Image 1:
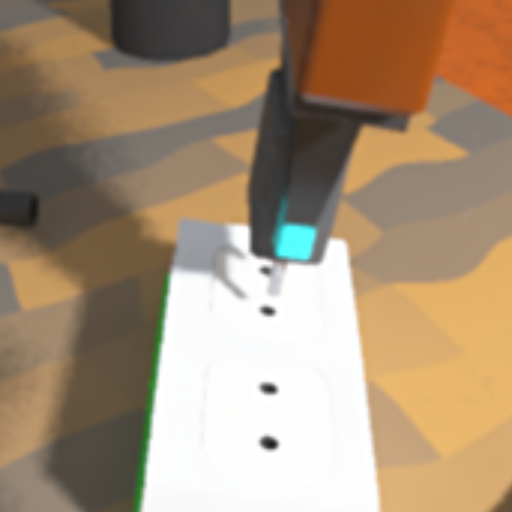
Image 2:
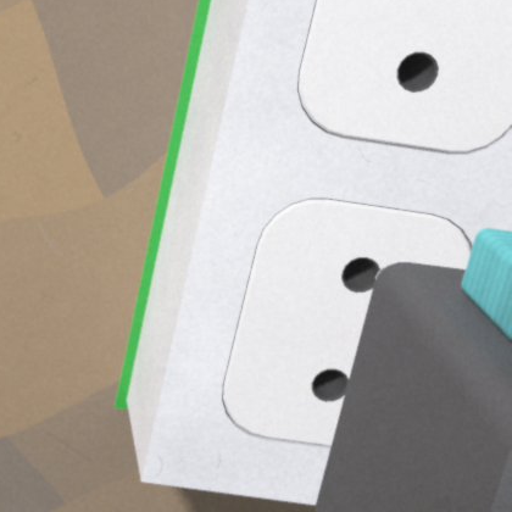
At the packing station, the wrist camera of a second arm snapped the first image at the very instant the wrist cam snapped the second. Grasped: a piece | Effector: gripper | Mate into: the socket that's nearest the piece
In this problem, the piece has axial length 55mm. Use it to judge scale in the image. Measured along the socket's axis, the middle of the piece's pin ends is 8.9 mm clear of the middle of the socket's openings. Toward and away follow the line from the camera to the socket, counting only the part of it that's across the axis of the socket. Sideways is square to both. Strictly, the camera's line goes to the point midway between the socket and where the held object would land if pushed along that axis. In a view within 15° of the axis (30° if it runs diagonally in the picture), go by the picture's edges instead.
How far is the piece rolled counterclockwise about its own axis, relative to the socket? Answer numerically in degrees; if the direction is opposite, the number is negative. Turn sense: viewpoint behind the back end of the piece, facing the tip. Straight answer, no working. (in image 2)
1

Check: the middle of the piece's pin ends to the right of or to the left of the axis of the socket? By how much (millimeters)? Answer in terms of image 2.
3 mm right

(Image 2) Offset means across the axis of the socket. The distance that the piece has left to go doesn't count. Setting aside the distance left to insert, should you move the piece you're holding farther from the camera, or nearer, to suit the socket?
Farther

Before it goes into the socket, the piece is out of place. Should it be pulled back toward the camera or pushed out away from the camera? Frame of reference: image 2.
Pushed out
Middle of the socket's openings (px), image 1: (267, 290)
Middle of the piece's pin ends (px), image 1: (271, 273)
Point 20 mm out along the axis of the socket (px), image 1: (280, 234)
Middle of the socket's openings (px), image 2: (345, 331)
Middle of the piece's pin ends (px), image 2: (373, 337)
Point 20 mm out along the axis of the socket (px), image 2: (390, 401)
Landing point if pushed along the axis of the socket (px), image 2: (354, 309)
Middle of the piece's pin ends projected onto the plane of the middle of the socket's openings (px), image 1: (266, 298)
